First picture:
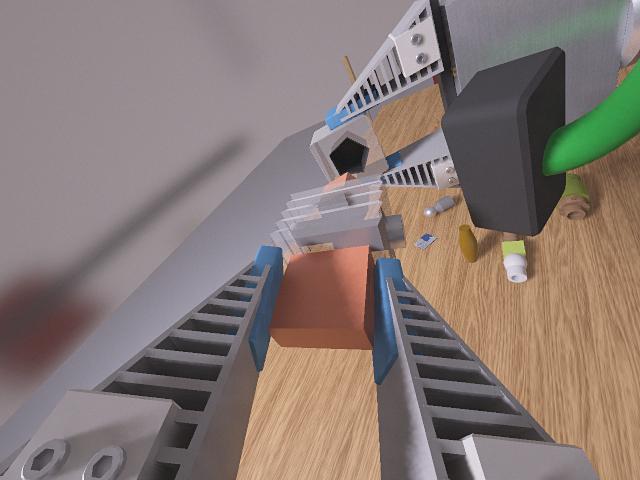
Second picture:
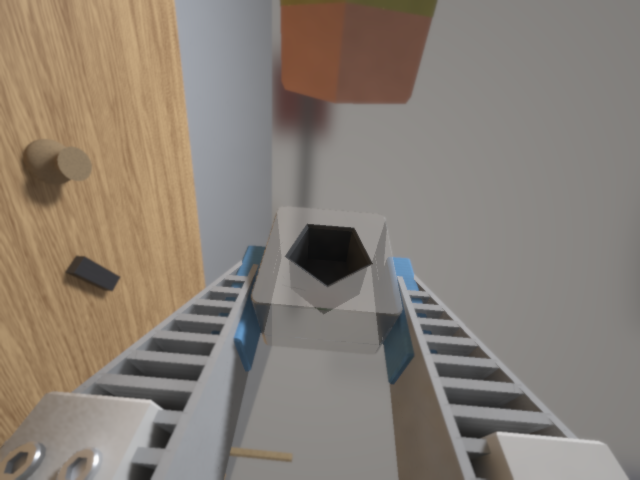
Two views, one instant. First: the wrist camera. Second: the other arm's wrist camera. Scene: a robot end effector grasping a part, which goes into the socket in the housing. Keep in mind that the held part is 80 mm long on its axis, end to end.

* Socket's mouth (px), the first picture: (349, 158)
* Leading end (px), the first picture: (347, 192)
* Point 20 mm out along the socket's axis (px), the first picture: (350, 171)
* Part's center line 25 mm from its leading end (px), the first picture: (341, 221)
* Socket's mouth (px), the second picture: (329, 249)
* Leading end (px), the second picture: (346, 94)
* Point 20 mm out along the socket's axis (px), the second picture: (335, 196)
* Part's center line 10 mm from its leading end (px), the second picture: (354, 25)
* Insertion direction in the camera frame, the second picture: [-0.05, 0.70, 0.71]
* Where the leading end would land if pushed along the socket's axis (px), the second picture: (329, 244)
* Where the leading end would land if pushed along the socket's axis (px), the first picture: (346, 160)

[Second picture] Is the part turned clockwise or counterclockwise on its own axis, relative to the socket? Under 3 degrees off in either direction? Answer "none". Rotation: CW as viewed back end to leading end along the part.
Clockwise

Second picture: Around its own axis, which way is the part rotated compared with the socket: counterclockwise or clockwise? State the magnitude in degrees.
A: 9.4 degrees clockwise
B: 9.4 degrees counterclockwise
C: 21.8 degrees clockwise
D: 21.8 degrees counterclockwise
A

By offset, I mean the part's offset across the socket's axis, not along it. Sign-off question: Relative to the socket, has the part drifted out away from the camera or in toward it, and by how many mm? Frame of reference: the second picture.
Out away from the camera, 2.3 mm

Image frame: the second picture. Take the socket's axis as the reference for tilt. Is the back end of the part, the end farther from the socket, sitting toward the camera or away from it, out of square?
Away from it

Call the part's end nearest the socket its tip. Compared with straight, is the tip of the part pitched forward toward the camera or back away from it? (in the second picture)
The tip is pitched forward toward the camera.

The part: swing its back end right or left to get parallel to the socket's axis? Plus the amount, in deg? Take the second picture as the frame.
0.9 degrees left

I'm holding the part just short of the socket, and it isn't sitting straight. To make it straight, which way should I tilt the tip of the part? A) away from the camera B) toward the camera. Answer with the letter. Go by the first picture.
A

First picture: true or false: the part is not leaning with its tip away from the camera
true

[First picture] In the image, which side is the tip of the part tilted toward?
Right
